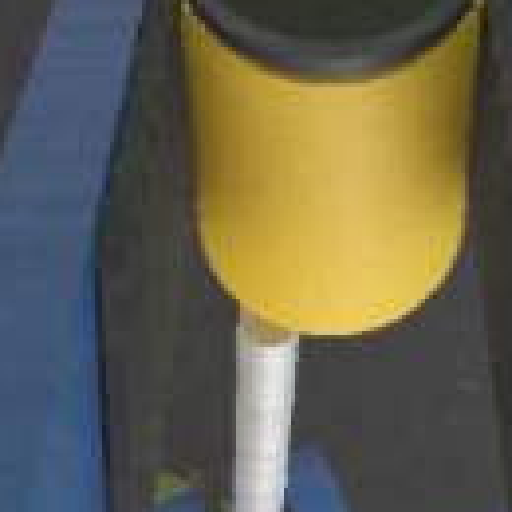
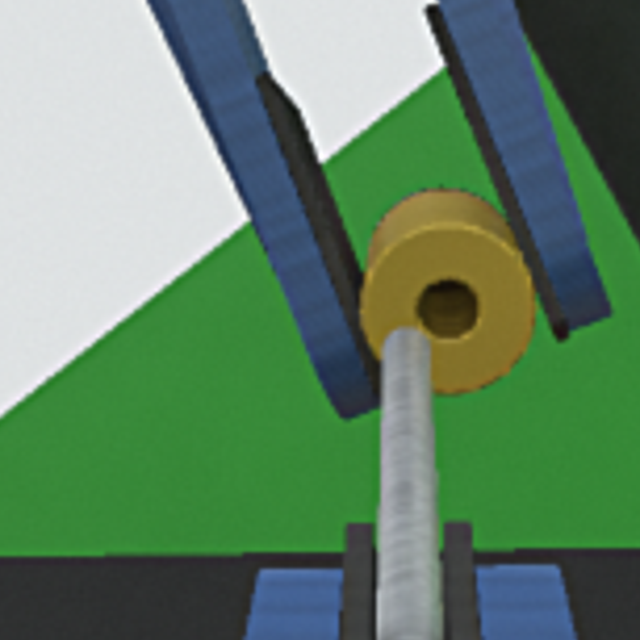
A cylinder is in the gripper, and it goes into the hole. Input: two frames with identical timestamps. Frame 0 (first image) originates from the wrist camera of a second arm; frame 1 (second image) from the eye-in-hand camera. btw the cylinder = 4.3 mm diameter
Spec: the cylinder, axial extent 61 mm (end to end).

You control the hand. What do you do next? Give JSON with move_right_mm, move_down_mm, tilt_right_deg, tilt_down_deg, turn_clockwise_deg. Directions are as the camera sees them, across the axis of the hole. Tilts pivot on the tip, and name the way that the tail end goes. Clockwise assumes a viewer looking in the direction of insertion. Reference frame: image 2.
{"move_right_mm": 4.1, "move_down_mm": -1.2, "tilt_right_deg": 0, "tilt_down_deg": -8, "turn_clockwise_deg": 0}
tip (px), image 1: [270, 315]
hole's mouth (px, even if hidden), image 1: [330, 211]
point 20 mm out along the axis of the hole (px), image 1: [330, 369]
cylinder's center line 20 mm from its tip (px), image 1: [263, 417]
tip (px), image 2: [406, 349]
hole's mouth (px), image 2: [448, 310]
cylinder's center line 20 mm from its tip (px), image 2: [407, 440]
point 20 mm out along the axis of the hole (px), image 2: [454, 357]
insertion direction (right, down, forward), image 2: [-0.01, -0.16, 0.99]
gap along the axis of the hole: 11.8 mm
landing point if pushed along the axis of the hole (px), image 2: [407, 322]
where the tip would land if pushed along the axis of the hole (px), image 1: [266, 218]
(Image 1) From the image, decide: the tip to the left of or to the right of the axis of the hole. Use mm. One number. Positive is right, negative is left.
-4.2
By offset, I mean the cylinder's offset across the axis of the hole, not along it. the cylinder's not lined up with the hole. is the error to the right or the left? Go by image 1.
to the left
